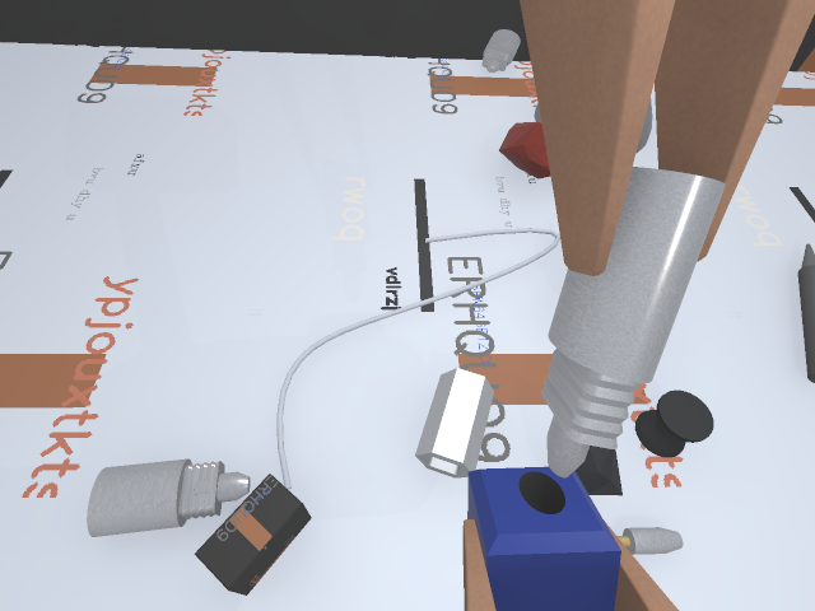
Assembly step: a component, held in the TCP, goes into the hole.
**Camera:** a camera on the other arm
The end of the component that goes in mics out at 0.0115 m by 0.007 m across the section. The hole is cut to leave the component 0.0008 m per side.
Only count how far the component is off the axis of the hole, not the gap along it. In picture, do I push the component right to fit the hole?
No

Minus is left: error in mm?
2.9 mm

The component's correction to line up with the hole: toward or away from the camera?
Toward

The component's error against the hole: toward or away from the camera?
Away

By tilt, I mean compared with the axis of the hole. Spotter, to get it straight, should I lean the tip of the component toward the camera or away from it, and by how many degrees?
Away from the camera, 5°

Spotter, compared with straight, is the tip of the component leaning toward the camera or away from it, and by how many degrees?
Toward the camera, 5°

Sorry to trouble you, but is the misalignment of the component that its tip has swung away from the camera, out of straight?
No

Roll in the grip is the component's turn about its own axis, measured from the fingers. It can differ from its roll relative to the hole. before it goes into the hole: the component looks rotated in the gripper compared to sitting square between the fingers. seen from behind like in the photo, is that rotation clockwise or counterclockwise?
clockwise

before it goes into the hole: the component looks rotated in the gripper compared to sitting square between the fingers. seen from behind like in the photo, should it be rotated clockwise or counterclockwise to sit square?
counterclockwise

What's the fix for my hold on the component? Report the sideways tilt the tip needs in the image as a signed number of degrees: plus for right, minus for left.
12°

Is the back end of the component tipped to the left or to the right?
right

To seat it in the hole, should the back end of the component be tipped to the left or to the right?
left
